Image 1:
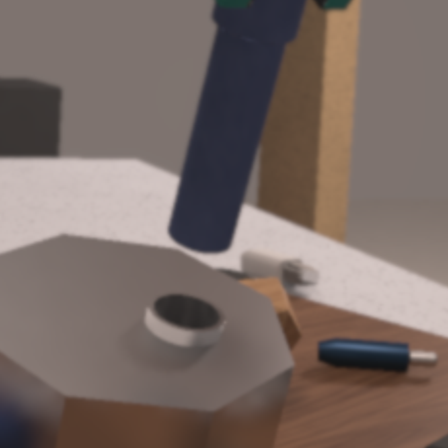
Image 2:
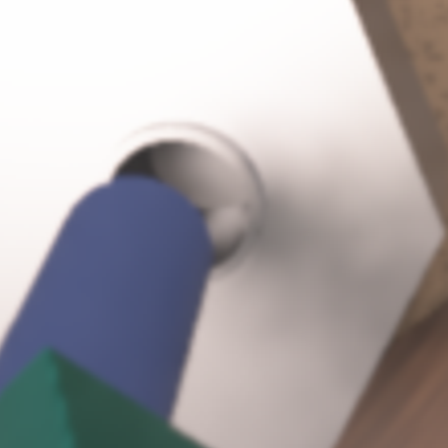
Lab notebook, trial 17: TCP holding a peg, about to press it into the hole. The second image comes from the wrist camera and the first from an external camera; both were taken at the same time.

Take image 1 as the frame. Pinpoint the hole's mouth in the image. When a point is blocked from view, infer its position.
[186, 311]

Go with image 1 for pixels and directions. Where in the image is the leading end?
[199, 236]

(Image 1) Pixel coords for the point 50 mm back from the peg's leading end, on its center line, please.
[246, 54]

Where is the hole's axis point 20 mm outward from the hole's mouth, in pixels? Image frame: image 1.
[202, 241]

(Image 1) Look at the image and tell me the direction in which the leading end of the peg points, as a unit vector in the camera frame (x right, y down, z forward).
[-0.22, 0.90, 0.38]

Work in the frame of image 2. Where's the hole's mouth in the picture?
[175, 208]

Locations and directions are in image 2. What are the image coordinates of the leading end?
[135, 249]

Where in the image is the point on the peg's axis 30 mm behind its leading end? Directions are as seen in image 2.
[91, 363]

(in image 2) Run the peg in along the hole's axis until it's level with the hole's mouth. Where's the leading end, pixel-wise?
[166, 200]

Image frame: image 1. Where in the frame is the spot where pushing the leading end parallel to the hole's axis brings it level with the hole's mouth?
[183, 308]

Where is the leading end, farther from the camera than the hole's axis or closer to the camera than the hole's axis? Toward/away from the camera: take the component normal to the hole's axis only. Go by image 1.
farther

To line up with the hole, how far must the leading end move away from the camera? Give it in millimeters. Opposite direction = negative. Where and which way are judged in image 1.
-1

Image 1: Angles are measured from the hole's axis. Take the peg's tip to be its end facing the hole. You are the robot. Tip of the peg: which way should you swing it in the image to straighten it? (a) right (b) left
a

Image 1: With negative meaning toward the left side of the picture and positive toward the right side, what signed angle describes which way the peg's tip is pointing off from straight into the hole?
-2°

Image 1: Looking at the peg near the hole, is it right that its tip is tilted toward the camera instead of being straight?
No
